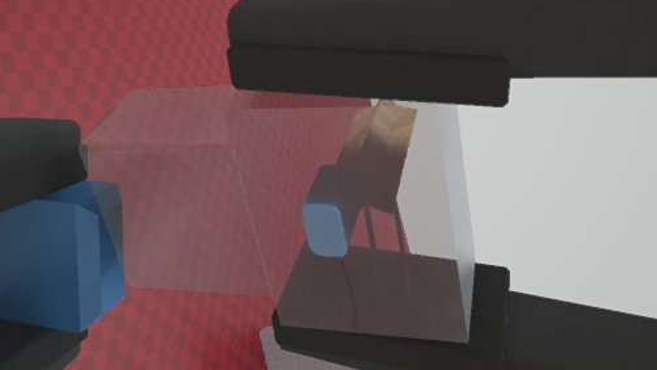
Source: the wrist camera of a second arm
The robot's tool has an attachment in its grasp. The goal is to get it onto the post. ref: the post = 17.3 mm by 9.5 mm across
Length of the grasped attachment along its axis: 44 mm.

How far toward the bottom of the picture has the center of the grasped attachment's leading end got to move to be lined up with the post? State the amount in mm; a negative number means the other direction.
9.6

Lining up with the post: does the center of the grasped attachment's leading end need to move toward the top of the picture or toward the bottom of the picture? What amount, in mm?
9.6 mm down

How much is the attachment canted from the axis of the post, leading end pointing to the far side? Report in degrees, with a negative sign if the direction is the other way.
2

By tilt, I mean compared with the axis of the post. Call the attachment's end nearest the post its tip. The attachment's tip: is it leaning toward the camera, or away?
away

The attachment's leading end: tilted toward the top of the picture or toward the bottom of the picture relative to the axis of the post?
down

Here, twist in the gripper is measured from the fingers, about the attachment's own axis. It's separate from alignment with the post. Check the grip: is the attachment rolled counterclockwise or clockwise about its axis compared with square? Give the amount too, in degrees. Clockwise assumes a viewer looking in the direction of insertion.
0°

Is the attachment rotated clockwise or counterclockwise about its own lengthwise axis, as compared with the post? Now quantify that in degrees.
21° counterclockwise
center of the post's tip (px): (112, 256)
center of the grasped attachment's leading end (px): (131, 184)
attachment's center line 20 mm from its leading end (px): (265, 187)
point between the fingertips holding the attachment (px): (273, 174)
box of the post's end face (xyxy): [98, 202, 125, 313]
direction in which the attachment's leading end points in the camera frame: [-0.94, 0.06, 0.33]
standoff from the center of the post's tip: 1.5 mm
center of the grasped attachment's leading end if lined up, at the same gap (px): (121, 258)
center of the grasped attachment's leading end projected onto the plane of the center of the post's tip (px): (122, 183)
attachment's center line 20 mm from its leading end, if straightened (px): (265, 197)
